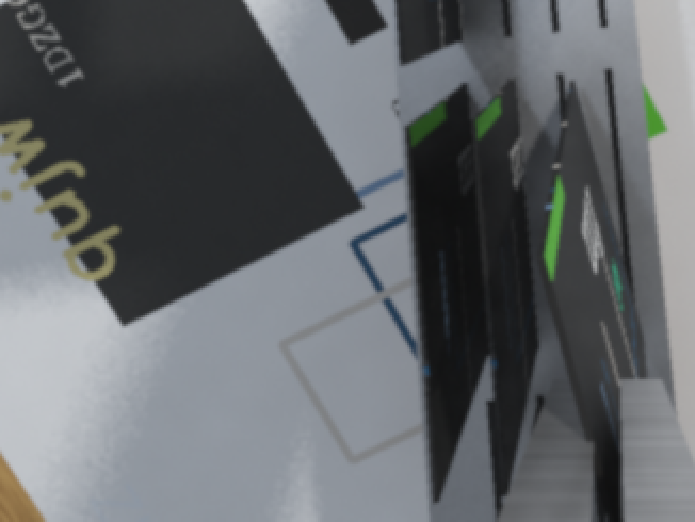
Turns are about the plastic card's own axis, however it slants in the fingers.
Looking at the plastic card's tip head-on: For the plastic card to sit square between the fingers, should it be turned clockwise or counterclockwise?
counterclockwise
